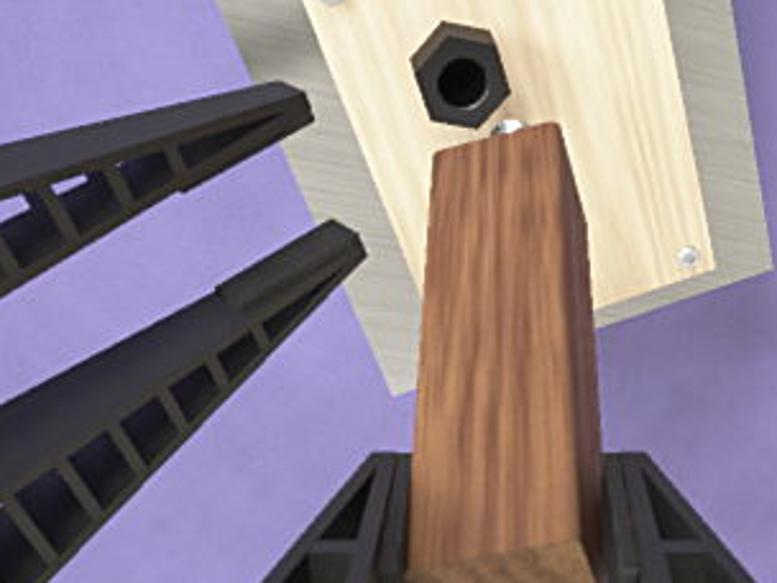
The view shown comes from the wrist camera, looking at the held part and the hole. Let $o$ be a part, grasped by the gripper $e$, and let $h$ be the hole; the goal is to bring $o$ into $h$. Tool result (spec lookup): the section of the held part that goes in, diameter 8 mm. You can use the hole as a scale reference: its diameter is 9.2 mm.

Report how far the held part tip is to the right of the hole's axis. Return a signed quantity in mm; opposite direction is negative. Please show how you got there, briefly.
Leading end at (511, 139), hole at (463, 84)
Gap along the axis ≈ 25.6 mm
Pushed straight in, it lands at (490, 87)
Its miss has a component of 24.3 px to the right
Scale that way ≈ 5.36 px/mm
Offset = 24.3 / 5.36 = 4.5 mm
Answer: 4.5
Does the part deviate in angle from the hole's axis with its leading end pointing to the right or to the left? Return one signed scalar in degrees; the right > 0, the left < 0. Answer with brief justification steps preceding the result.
Leading end at (511, 139)
50 mm back along its center line: (512, 321)
If it were straight, that would be at (568, 280)
The difference has a component of 67.7 px to the left
At about 7.36 px/mm, that's 67.7 / 7.36 = 9.2 mm
Its back end leans asin(9.2 / 50) = 11° that way, so its leading end points to the right
Answer: 11
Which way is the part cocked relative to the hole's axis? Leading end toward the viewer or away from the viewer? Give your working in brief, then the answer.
Leading end at (511, 139)
50 mm back along its center line: (512, 321)
If it were straight, that would be at (568, 280)
The difference has a component of 20.8 px away from the viewer
At about 6.31 px/mm, that's 20.8 / 6.31 = 3.3 mm
Its back end leans asin(3.3 / 50) = 4° that way, so its leading end points toward the viewer
Answer: Toward
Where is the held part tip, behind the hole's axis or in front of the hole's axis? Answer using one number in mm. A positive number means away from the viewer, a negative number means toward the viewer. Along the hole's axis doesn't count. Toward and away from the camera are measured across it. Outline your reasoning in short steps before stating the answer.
Leading end at (511, 139), hole at (463, 84)
Gap along the axis ≈ 25.6 mm
Pushed straight in, it lands at (490, 87)
Its miss has a component of 13.7 px away from the viewer
Scale that way ≈ 5.24 px/mm
Offset = 13.7 / 5.24 = 2.6 mm
Answer: 2.6
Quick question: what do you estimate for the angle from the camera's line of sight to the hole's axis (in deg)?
20°
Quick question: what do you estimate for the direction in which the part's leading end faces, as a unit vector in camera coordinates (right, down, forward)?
[0.00, -0.70, 0.72]
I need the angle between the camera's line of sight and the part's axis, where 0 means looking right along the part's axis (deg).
29°
